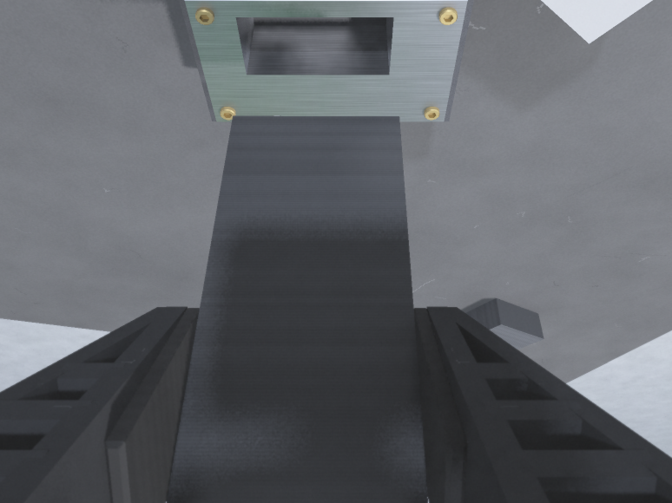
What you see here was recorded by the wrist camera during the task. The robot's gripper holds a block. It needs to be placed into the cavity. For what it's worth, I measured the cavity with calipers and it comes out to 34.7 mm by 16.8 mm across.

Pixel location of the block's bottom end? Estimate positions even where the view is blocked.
(317, 139)

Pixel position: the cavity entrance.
(316, 47)

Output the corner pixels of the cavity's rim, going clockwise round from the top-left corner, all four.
(235, 17), (393, 17), (389, 74), (246, 74)

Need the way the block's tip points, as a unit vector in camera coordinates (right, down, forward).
[0.00, -0.79, 0.61]

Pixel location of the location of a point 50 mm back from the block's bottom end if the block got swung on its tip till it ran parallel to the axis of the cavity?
(306, 395)
